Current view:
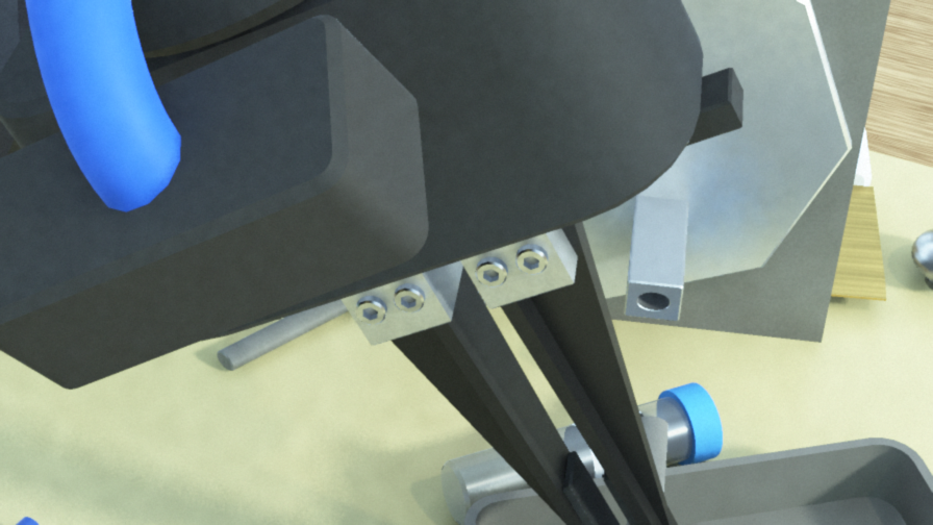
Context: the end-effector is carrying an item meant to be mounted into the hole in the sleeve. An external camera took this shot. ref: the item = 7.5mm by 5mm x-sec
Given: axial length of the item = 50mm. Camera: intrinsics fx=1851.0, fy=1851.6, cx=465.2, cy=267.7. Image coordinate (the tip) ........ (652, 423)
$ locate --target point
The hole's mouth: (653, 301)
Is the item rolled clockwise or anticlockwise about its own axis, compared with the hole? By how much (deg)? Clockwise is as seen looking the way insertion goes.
0.7° clockwise
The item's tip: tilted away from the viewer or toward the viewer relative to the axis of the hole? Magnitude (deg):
0.0°
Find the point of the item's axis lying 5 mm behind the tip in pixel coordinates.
(650, 438)
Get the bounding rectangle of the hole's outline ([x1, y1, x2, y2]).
[637, 292, 669, 310]
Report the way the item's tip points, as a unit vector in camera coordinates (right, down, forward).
[0.13, -0.61, 0.78]
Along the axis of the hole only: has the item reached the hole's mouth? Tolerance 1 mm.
no
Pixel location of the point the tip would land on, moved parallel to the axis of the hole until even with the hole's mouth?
(661, 302)
